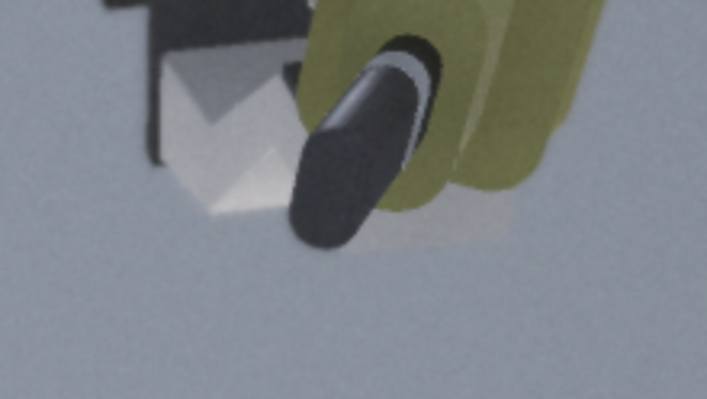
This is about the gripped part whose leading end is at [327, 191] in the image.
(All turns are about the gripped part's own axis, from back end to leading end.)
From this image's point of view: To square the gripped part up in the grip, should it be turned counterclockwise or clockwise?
Counterclockwise
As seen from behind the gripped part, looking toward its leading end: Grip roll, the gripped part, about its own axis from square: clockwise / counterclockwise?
Counterclockwise
